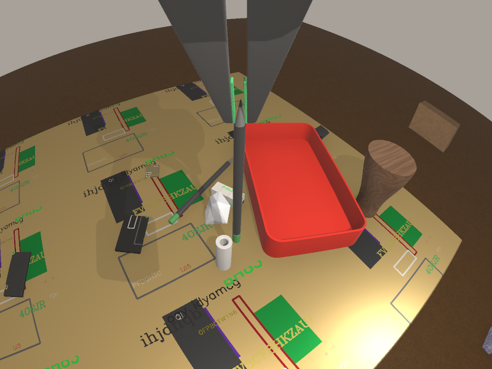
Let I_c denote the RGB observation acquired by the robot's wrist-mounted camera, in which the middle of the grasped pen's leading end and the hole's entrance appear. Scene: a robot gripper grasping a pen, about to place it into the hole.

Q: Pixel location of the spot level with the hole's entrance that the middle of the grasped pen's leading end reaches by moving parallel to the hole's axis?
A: (236, 240)
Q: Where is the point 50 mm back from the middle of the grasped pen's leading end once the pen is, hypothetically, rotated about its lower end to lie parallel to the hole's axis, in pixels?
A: (239, 206)
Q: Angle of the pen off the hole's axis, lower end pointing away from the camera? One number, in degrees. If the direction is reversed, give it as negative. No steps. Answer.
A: 1
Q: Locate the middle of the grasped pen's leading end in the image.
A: (236, 240)
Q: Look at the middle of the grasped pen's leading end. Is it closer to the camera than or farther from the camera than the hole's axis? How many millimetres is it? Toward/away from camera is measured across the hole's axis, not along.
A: farther, 1.9 mm
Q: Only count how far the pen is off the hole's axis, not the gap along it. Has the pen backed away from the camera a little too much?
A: Yes
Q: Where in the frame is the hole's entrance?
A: (223, 241)
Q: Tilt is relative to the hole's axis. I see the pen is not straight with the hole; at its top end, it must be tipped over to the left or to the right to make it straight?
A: It must be tipped to the right.
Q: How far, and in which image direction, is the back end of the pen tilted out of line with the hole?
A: 2° to the left
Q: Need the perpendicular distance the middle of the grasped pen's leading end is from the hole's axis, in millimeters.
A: 11.6 mm
